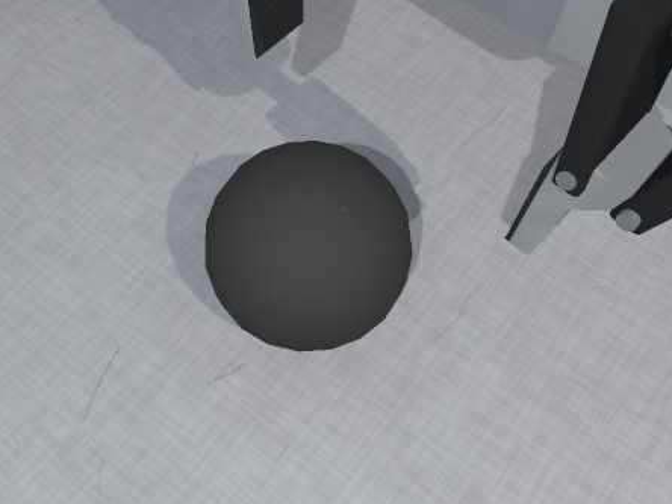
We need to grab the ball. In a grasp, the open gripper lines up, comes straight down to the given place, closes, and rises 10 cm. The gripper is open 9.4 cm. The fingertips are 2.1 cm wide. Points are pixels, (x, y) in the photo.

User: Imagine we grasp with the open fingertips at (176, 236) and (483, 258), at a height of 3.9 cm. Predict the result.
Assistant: It's held firmly, and lifts cleanly.
